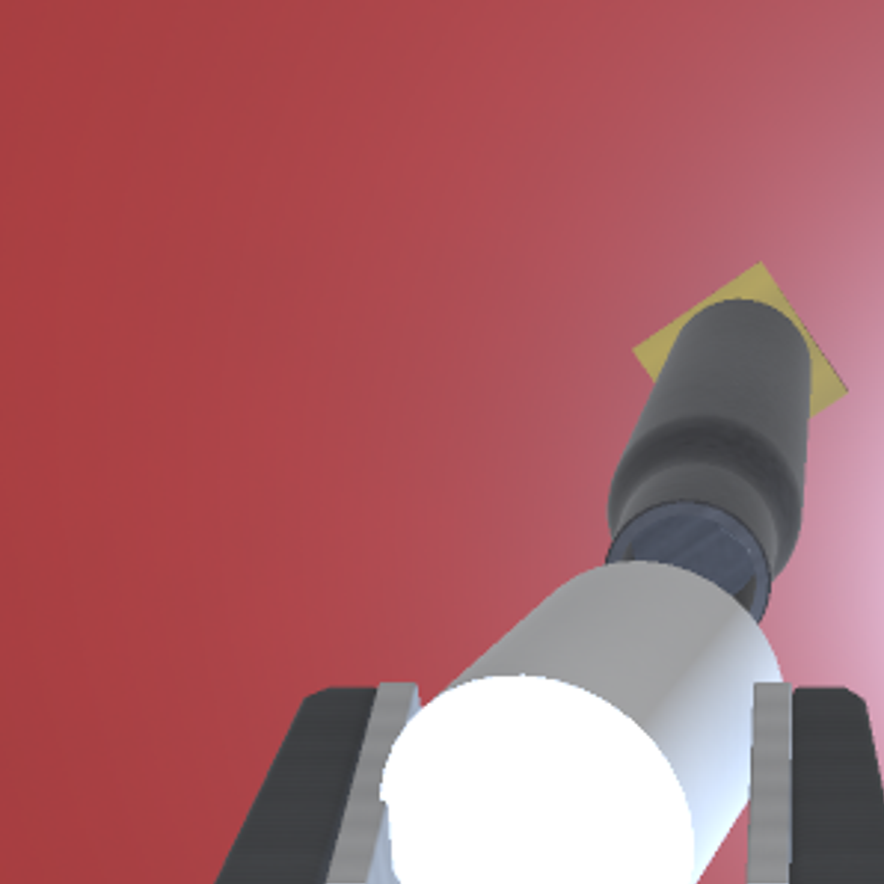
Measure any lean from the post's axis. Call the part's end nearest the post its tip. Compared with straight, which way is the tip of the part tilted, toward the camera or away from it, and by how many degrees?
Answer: Toward the camera, 4°

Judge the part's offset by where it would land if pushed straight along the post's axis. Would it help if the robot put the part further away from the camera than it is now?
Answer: Yes

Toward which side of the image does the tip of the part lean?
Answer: Right
